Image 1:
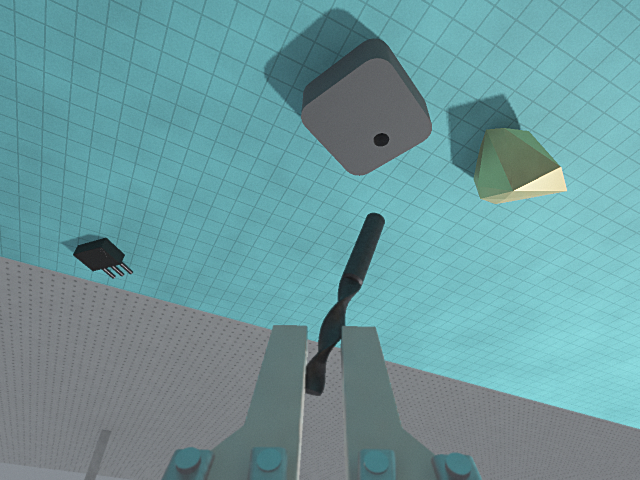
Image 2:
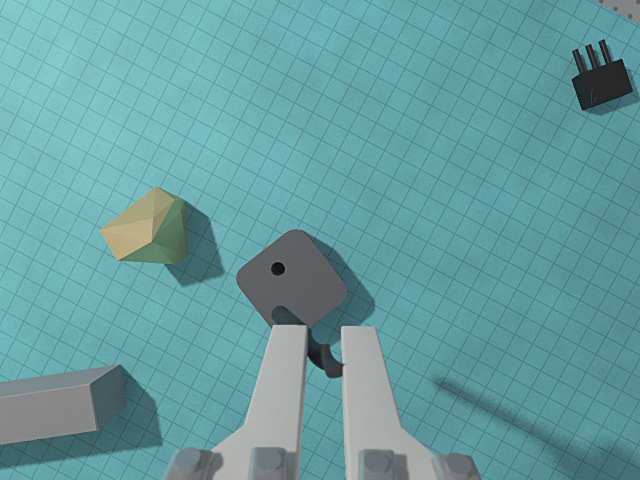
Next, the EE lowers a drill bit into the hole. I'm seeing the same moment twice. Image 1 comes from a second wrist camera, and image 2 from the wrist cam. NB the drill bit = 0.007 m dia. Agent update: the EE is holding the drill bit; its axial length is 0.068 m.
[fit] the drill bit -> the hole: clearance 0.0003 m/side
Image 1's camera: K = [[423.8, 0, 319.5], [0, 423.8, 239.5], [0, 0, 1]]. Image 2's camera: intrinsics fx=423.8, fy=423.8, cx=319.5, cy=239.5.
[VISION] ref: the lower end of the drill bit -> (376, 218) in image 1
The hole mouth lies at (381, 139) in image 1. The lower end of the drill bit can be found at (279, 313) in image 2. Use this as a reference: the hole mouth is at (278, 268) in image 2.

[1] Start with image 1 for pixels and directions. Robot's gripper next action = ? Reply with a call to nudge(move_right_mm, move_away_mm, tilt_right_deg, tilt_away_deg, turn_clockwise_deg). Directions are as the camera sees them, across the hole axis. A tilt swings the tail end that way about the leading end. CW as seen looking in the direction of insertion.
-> nudge(5.8, 13.1, 18, 5, 0)
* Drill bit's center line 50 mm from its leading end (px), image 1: (331, 333)
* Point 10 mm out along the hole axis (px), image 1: (382, 152)
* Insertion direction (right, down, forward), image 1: [0.02, -0.74, 0.67]
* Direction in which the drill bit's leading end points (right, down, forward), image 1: [0.34, -0.68, 0.64]
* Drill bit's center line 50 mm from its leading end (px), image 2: (317, 350)
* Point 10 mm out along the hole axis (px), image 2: (275, 270)
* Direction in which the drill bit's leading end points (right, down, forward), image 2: [-0.31, -0.04, 0.95]
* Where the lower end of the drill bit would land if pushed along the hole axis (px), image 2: (292, 290)
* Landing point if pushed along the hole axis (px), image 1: (366, 118)
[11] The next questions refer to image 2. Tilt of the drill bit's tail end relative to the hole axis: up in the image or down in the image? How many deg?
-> Down, 1°
